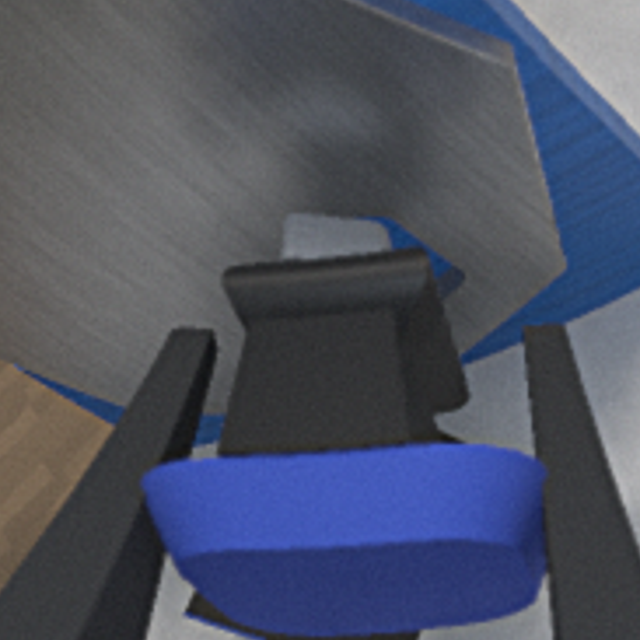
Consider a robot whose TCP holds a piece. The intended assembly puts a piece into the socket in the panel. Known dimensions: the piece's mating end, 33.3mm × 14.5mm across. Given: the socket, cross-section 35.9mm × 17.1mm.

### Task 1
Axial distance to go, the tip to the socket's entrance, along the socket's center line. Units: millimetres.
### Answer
9 mm
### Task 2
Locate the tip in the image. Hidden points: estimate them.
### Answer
(352, 267)
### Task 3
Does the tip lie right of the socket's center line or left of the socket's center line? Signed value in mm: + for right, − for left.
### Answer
-6
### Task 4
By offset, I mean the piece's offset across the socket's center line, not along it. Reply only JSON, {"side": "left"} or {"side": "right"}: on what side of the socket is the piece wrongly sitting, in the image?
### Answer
{"side": "left"}
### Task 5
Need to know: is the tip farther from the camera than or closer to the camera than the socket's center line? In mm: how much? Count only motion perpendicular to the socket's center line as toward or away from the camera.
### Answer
closer, 12 mm
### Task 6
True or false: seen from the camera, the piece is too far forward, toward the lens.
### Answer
True
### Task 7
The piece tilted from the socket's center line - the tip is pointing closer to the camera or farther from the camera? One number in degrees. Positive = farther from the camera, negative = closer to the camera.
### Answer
0
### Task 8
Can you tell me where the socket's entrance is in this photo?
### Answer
(388, 265)
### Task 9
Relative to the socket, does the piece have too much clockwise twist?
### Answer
Yes.
